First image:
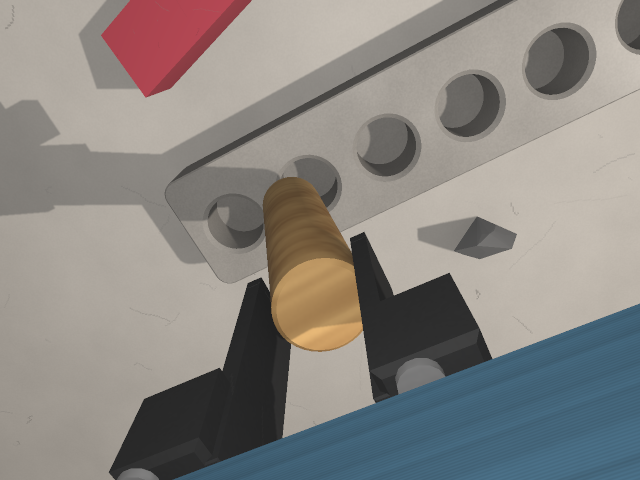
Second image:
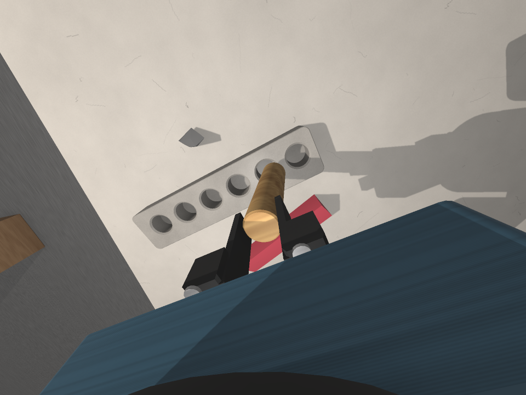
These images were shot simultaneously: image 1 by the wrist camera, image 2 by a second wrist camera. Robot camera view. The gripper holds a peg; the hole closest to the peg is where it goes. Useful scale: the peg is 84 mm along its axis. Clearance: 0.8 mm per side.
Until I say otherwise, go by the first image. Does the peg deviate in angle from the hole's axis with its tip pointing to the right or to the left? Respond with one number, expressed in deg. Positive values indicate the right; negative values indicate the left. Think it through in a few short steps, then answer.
Tip at [291, 204]
50 mm back along its center line: [305, 251]
If it were straight, that would be at [281, 265]
The difference has a component of 22.7 px to the right
At about 3.86 px/mm, that's 22.7 / 3.86 = 5.9 mm
Its back end leans asin(5.9 / 50) = 7° that way, so its tip points to the left
Final answer: -7

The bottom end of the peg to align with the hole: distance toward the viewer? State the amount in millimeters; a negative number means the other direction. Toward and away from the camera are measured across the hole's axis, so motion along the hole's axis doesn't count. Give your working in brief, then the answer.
The first image: tip at [291, 204], hole at [308, 187]
The second image: tip at [274, 173], hole at [267, 171]
Let g be the gap along the axis, d the offset away from the first image's camera, and s the offset to the right in the first image
s ≈ -5.5 mm
In the first image it looks 6.4 mm out along the axis: 0.28 g + 0.96 d + 0.05 s = 6.4
In the second image it looks 2.0 mm out along the axis: 0.25 g - 0.94 d - 0.21 s = 2.0
Solving: g = 14.1 mm, d = 2.8 mm
Final answer: +2.8

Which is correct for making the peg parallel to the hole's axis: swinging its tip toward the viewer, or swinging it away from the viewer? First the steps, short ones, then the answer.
Tip at [291, 204]
50 mm back along its center line: [305, 251]
If it were straight, that would be at [281, 265]
The difference has a component of 16.1 px toward the viewer
At about 3.5 px/mm, that's 16.1 / 3.5 = 4.6 mm
Its back end leans asin(4.6 / 50) = 5° that way, so its tip points away from the viewer
Final answer: Toward
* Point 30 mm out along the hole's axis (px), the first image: [306, 214]
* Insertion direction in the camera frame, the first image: [0.00, -0.38, 0.92]
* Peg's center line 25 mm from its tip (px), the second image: [271, 183]
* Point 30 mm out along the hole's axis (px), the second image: [268, 180]
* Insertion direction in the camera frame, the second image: [0.00, -0.38, 0.92]
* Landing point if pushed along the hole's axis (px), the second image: [273, 169]
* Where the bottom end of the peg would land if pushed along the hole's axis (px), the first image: [293, 193]
